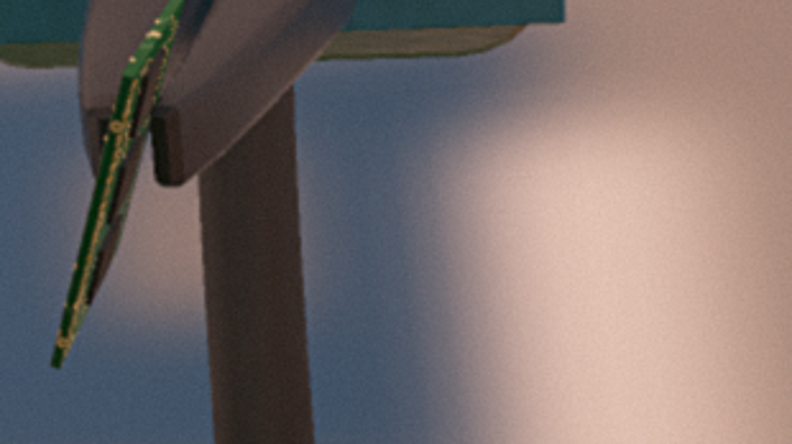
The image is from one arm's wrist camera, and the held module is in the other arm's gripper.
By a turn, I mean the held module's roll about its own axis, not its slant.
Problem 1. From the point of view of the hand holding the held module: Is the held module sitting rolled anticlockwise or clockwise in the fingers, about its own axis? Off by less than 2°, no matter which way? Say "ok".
anticlockwise
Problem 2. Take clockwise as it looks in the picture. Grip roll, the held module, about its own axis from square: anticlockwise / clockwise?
clockwise
